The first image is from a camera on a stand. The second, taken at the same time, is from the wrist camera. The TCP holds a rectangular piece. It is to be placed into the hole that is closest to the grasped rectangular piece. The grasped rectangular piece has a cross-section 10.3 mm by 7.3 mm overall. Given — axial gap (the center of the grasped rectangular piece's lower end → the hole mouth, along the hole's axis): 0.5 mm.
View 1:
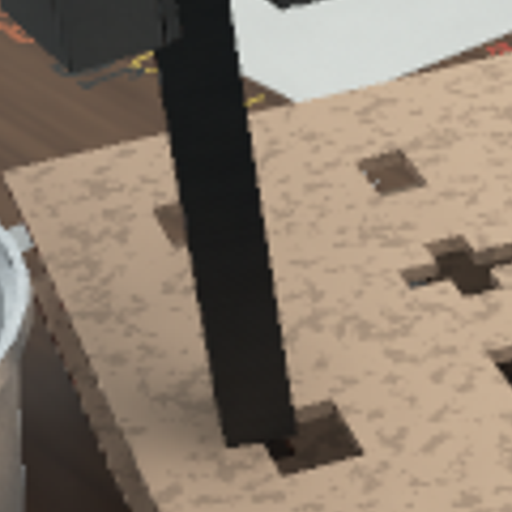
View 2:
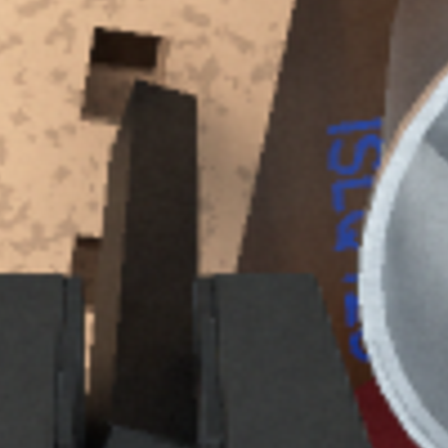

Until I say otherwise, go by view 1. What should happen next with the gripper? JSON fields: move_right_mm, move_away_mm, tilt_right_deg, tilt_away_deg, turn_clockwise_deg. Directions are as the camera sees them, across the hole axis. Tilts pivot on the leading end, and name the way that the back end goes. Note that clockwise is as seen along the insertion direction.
{"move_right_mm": 4.8, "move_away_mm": -3.9, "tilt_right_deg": -1, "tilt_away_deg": -3, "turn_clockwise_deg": -8}
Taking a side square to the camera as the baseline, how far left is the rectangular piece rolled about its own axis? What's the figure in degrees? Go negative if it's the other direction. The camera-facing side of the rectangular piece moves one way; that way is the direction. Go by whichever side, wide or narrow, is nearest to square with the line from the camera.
-2
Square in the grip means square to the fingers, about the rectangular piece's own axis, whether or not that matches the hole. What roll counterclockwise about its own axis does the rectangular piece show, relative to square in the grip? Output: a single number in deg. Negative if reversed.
-17
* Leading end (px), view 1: x=256, y=420
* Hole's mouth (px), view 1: x=307, y=437
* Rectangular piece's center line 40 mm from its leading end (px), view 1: x=192, y=40
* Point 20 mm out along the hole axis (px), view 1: x=277, y=261
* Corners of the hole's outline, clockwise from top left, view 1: x=250, y=420, x=331, y=398, x=365, y=454, x=281, y=477
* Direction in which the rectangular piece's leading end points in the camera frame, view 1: [0.08, 0.83, 0.56]
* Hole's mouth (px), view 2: x=125, y=79
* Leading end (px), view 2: x=153, y=124
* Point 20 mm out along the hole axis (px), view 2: x=123, y=162
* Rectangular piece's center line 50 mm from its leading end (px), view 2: x=139, y=412
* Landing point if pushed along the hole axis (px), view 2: x=153, y=122
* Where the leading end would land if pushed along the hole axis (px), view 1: x=257, y=424
